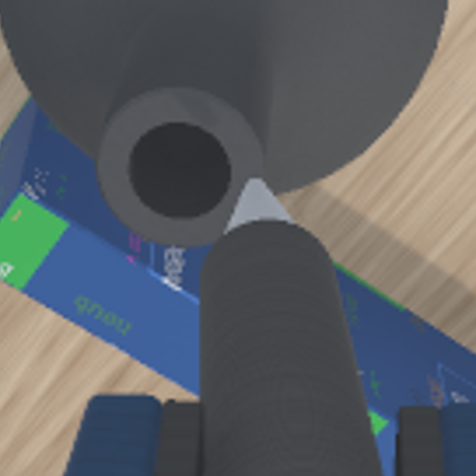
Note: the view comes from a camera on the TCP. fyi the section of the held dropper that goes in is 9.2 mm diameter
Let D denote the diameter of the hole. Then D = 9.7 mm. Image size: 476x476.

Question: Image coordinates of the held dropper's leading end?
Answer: (255, 187)
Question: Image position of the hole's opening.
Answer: (179, 171)
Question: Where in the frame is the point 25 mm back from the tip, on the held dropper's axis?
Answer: (266, 280)
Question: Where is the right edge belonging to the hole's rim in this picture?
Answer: (230, 180)
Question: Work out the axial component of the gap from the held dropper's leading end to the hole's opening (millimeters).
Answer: 2.8 mm
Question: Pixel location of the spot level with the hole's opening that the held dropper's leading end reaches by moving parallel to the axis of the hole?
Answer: (256, 175)
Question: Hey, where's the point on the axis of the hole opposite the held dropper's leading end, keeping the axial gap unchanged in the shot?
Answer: (177, 183)
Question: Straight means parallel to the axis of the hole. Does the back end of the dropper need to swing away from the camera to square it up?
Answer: Yes
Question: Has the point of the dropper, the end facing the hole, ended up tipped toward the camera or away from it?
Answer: Away from it
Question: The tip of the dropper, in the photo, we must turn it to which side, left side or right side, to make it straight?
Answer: right
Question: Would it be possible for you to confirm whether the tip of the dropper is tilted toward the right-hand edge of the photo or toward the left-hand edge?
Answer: It is tilted toward the left-hand edge.
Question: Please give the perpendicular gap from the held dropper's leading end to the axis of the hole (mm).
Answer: 7.3 mm
